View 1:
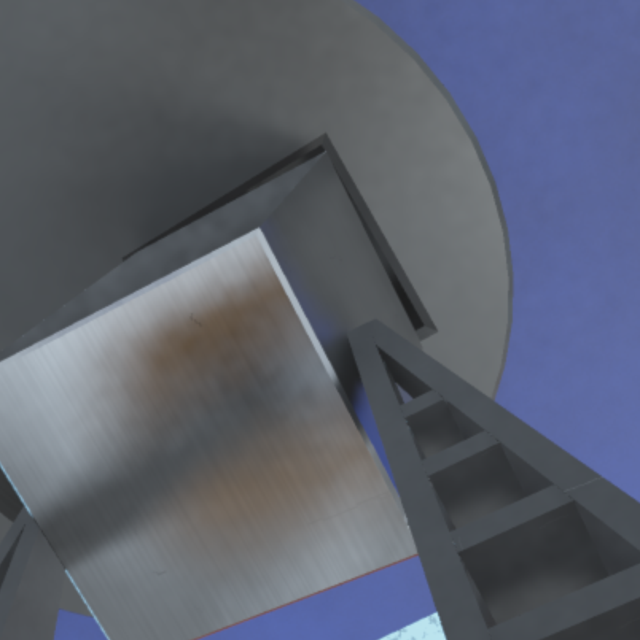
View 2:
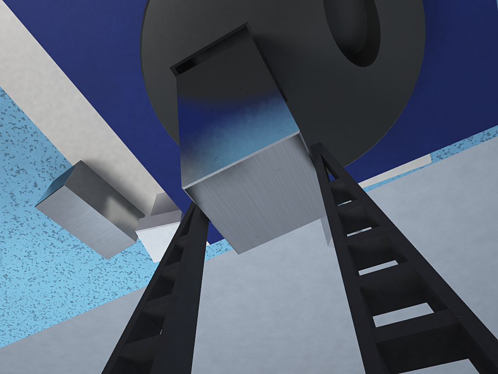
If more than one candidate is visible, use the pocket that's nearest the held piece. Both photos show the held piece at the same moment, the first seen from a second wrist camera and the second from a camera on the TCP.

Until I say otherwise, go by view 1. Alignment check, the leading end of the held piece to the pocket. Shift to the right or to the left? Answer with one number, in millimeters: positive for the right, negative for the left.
0.6
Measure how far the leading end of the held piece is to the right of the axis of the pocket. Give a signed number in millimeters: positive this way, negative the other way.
-0.6
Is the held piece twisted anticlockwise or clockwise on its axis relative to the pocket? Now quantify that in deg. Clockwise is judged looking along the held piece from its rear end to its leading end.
Clockwise, 3°
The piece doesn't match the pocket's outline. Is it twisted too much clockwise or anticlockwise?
clockwise
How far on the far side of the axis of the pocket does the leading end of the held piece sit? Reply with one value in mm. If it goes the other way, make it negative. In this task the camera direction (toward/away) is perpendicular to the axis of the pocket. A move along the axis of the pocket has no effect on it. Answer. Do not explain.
-1.0
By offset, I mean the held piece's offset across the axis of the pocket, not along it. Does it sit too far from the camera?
No.
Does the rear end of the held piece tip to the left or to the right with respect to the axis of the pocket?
Left
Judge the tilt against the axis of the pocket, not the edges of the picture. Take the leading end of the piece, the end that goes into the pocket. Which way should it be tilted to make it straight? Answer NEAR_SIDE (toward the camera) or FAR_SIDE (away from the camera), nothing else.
NEAR_SIDE
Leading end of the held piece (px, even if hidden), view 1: (278, 298)
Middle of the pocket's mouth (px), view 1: (281, 295)
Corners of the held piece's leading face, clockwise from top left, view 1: (141, 252), (324, 155), (418, 344), (237, 426)
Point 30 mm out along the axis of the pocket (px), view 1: (288, 354)
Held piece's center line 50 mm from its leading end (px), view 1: (231, 385)
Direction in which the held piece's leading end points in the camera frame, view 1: [0.18, -0.34, 0.92]
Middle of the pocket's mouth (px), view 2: (230, 84)
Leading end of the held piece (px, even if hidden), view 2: (231, 90)
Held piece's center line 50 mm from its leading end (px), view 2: (249, 149)
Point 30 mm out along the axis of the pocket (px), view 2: (228, 110)
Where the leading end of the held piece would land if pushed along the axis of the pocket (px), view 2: (231, 86)
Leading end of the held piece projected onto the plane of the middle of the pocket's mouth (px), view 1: (278, 290)
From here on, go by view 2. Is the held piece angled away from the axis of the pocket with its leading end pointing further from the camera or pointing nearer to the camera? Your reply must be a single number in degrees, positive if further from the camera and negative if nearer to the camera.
-4
